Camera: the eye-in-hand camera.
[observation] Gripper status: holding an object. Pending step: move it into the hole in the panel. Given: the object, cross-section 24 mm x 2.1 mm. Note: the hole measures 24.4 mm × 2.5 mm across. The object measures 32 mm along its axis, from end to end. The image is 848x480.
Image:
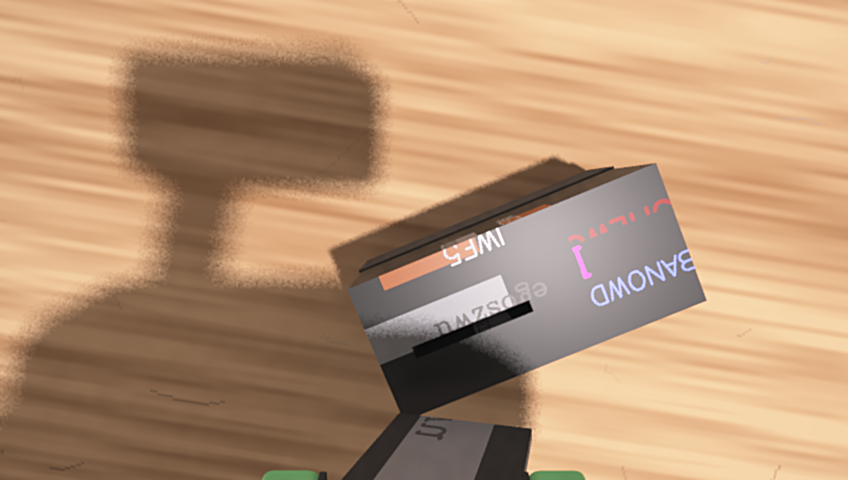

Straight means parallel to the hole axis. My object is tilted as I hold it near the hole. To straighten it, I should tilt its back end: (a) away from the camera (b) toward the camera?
a
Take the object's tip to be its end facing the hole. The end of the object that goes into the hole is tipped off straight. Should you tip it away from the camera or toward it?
toward
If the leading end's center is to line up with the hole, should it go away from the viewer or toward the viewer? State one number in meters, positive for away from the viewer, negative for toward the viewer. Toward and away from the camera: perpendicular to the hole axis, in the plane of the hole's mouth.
-0.014
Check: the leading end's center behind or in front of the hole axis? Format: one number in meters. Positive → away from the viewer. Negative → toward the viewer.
0.014
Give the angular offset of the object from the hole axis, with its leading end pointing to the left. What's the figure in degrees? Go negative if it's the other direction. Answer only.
-15
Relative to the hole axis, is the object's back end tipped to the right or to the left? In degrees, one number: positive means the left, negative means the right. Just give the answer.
15
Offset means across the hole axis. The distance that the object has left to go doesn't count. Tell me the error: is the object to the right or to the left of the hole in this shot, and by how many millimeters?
To the left, 6 millimeters
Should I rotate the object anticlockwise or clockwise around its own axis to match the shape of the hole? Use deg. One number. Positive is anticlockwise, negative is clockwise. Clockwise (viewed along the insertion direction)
22
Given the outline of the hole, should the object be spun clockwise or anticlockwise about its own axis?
anticlockwise
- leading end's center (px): [463, 425]
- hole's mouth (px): [472, 329]
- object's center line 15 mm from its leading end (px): [443, 465]
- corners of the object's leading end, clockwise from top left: [399, 412], [532, 428], [531, 440], [399, 423]
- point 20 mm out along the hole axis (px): [484, 363]
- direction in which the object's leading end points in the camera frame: [0.27, -0.05, 0.96]
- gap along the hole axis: 0.009 m
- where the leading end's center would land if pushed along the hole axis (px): [459, 405]
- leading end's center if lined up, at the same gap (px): [477, 342]
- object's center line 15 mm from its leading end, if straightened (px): [470, 471]
